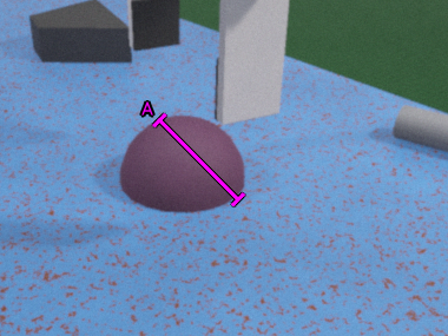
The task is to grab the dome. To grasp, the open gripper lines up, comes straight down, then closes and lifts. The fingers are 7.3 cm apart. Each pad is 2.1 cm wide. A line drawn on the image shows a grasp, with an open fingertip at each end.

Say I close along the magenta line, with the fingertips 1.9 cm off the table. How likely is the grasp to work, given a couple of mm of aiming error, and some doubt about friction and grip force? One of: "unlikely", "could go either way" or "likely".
unlikely
